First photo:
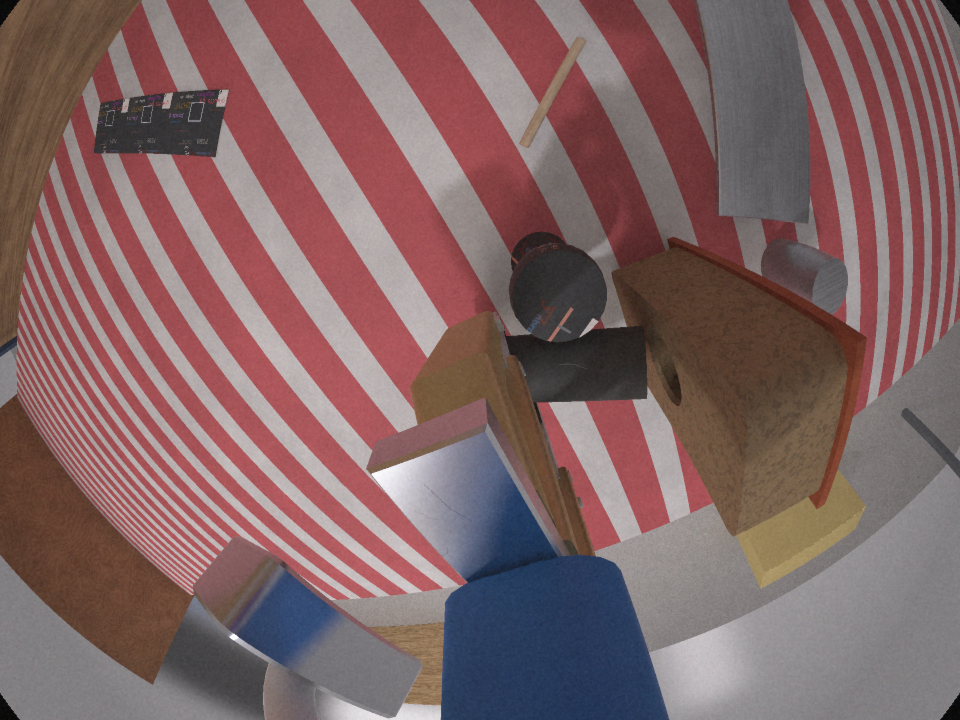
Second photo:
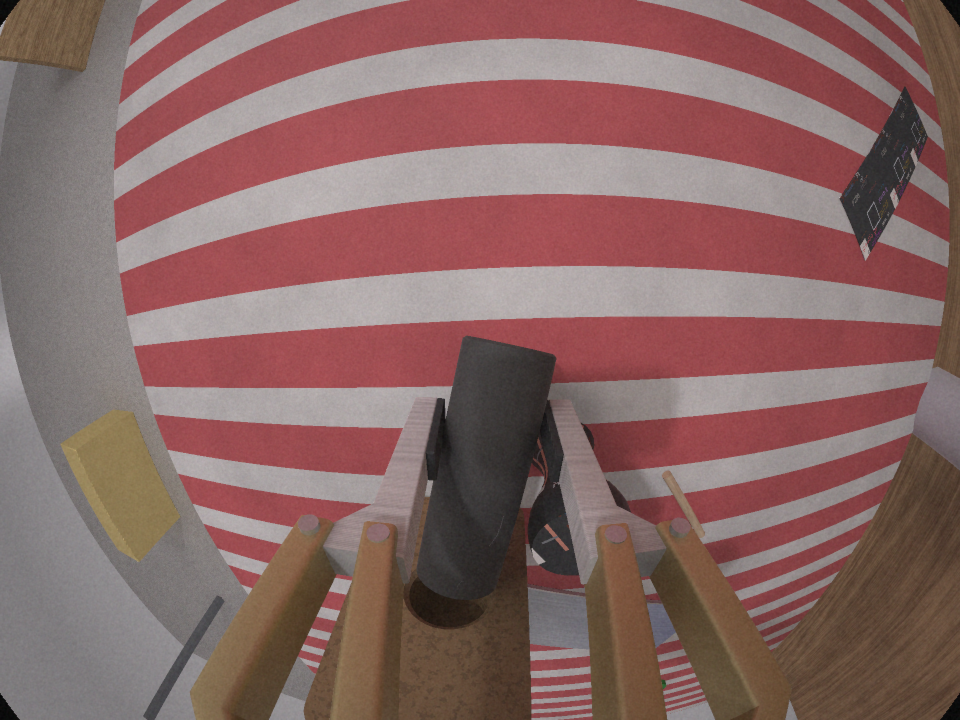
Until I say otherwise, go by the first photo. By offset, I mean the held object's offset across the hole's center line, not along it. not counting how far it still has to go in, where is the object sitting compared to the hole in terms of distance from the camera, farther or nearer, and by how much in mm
farther, 1.7 mm
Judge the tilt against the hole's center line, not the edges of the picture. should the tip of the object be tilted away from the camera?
yes
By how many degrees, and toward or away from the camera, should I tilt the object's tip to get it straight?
8 degrees, away from the camera.
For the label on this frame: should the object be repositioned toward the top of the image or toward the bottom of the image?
Bottom
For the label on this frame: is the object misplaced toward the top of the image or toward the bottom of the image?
Top
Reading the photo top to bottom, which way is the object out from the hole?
Toward the top
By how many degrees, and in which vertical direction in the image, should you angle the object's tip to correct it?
18° up
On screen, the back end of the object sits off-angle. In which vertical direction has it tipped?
Up
